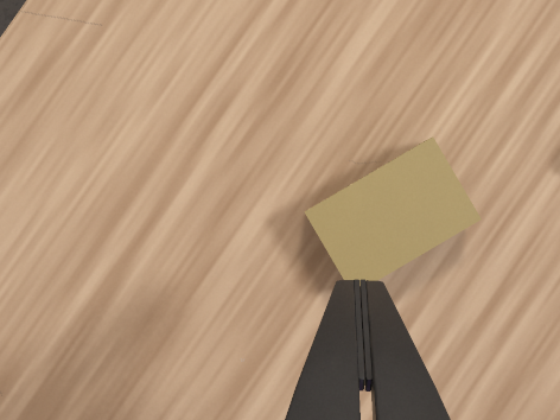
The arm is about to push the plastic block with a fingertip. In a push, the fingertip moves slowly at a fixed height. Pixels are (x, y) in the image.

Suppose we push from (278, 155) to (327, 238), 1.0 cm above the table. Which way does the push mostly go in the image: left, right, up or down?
down

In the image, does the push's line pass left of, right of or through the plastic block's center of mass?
Left of it

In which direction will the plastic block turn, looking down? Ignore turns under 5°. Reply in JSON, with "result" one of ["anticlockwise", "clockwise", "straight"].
{"result": "anticlockwise"}
